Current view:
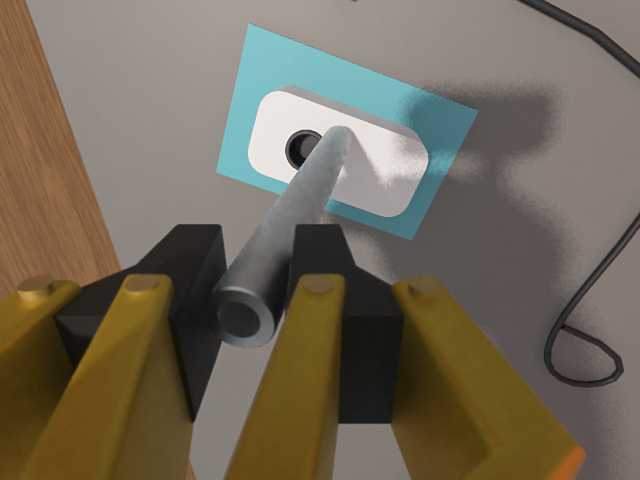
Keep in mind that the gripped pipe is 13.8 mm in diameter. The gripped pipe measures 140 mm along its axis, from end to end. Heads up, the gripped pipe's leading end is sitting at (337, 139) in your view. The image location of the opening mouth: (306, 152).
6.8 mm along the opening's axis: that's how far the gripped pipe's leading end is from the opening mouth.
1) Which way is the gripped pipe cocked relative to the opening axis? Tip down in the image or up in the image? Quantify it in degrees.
down, 0.1 degrees

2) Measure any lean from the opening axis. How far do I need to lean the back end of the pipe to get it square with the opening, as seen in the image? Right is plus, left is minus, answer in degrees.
4.8°

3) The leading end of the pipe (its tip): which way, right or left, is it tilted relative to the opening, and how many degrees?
Right, 4.8°
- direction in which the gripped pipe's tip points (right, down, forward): [0.17, -0.45, 0.88]

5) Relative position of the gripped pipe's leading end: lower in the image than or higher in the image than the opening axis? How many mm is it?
higher, 8 mm

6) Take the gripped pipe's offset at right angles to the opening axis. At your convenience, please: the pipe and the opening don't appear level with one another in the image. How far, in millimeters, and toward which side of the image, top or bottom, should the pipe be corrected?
Toward the bottom, 8 mm
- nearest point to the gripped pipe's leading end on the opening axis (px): (304, 155)
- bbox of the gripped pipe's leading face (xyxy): [323, 125, 351, 153]
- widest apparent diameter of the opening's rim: 34 px
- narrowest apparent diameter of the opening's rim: 33 px

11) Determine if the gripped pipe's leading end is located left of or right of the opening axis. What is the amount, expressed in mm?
right, 16 mm

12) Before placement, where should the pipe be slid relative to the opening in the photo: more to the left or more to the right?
It should be slid more to the left.
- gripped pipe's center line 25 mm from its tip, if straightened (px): (335, 153)
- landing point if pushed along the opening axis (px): (338, 136)
